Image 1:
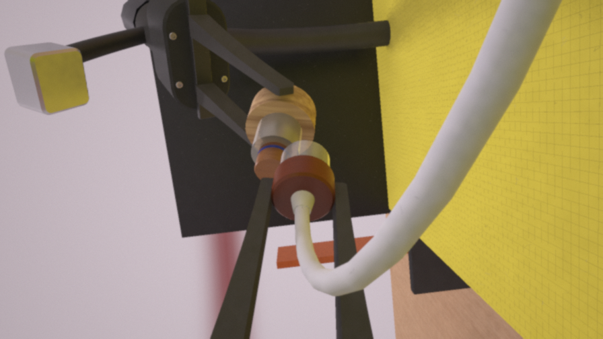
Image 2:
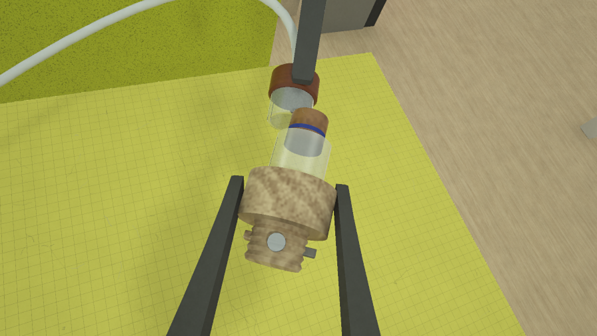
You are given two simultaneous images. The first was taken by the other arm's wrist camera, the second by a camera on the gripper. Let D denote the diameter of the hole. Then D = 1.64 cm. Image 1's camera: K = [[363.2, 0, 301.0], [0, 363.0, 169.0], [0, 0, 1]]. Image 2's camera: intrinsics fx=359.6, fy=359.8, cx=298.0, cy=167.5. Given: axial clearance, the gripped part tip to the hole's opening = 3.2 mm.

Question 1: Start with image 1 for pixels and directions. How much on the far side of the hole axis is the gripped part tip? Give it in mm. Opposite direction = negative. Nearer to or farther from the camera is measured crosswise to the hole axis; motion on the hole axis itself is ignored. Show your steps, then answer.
Image 1: tip at [271, 171], hole at [305, 160]
Image 2: tip at [310, 117], hole at [288, 123]
Let g be the gap along the axis, d the offset away from image 1's camera, and s the offset to the right in image 1
s ≈ -13.1 mm
In image 1 it looks -5.7 mm out along the axis: 0.56 g - 0.82 d - 0.07 s = -5.7
In image 2 it looks -3.8 mm out along the axis: 0.89 g - 0.06 d + 0.46 s = -3.8
Solving: g = 3.2 mm, d = 10.2 mm
So: 10.2
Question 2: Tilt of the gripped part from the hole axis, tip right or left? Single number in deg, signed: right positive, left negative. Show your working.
Tip at [271, 171]
50 mm back along its center line: [284, 107]
If it were straight, that would be at [282, 116]
The difference has a component of 1.3 px right
At about 1.9 px/mm, that's 1.3 / 1.9 = 0.7 mm
Its back end leans asin(0.7 / 50) = 1° that way, so its tip points left
So: -1
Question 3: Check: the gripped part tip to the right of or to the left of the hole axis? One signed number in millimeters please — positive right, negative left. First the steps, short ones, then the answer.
Tip at [271, 171], hole at [305, 160]
Gap along the axis ≈ 3.2 mm
Pushed straight in, it lands at [270, 176]
Its miss has a component of 32.3 px left
Scale that way ≈ 2.47 px/mm
Offset = 32.3 / 2.47 = 13.1 mm
So: -13.1
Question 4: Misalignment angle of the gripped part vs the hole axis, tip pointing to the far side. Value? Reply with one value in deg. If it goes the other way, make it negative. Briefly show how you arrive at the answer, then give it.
Tip at [271, 171]
50 mm back along its center line: [284, 107]
If it were straight, that would be at [282, 116]
The difference has a component of 9.4 px to the near side
At about 1.71 px/mm, that's 9.4 / 1.71 = 5.5 mm
Its back end leans asin(5.5 / 50) = 6° that way, so its tip points to the far side
So: 6
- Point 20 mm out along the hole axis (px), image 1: [307, 135]
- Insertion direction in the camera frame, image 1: [-0.05, 0.58, -0.81]
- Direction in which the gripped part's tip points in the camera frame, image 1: [-0.07, 0.66, -0.74]
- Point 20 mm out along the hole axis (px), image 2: [281, 165]
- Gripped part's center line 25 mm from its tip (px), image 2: [295, 174]
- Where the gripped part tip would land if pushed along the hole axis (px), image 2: [311, 110]
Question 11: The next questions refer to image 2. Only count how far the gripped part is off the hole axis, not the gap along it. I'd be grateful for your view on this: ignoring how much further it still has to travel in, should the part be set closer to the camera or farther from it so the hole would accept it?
farther
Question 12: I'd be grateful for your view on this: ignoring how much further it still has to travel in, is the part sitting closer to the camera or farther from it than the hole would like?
closer
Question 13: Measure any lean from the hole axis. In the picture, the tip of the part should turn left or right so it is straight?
left
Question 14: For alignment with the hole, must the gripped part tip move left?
Yes
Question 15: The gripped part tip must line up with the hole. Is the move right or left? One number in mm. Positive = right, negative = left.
-8.8
